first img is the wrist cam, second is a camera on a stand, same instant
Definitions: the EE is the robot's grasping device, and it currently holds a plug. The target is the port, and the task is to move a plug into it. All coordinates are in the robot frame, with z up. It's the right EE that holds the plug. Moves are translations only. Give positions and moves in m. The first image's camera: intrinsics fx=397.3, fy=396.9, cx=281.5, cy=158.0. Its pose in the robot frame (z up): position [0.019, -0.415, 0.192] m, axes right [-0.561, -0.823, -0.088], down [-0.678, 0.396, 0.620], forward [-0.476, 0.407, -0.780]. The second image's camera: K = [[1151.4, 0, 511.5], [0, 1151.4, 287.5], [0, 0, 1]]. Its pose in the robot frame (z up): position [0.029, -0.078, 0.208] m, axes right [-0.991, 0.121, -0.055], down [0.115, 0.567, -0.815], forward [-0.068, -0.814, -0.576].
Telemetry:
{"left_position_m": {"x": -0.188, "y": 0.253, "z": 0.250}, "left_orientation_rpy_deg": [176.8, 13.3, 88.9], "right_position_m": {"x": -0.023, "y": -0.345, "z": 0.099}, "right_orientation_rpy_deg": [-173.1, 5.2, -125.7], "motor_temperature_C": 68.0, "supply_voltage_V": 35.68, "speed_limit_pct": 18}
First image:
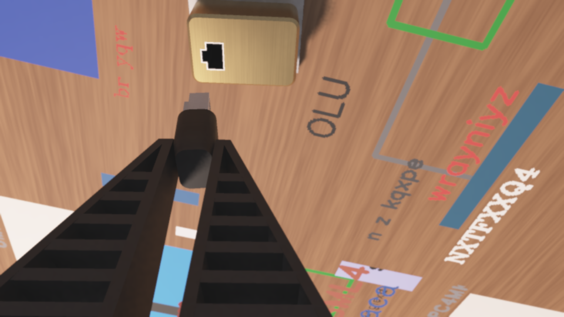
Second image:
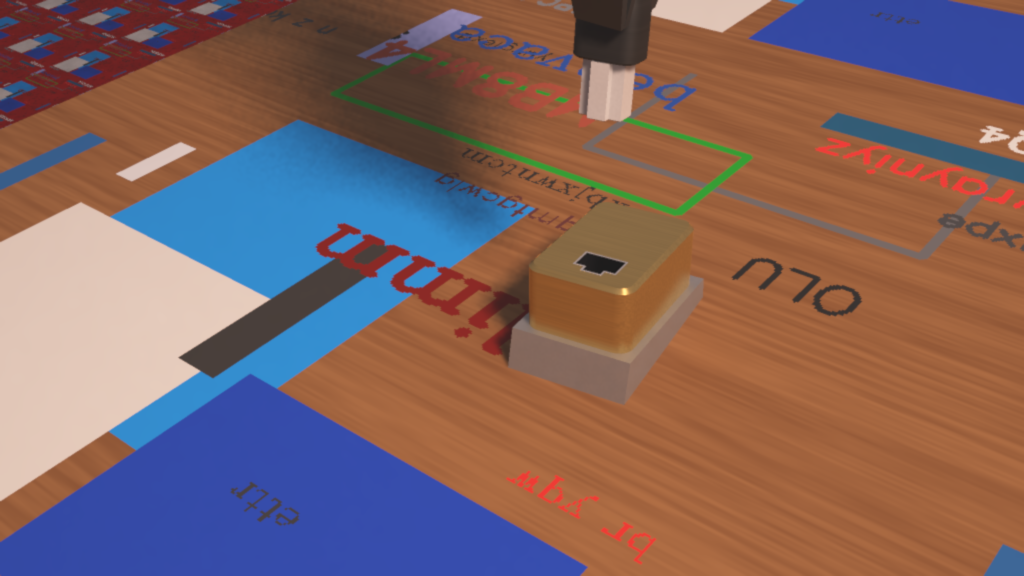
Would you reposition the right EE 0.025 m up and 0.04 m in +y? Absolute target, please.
{"x": -0.023, "y": -0.305, "z": 0.124}
